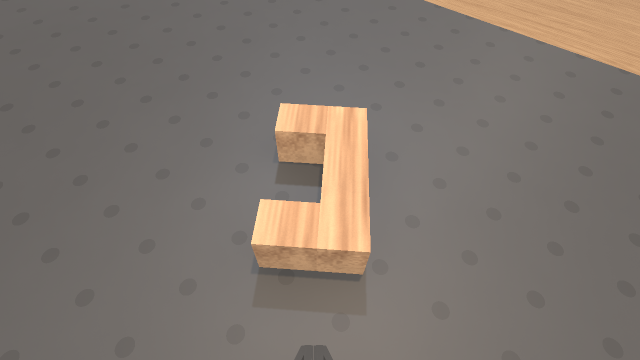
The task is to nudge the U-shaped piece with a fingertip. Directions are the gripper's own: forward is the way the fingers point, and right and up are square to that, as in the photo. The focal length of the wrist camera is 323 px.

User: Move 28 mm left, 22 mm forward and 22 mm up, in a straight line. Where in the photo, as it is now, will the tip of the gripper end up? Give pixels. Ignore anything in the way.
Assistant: (257, 283)

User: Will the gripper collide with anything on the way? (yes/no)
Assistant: no

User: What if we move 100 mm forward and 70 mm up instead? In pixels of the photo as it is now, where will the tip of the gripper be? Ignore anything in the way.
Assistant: (314, 158)
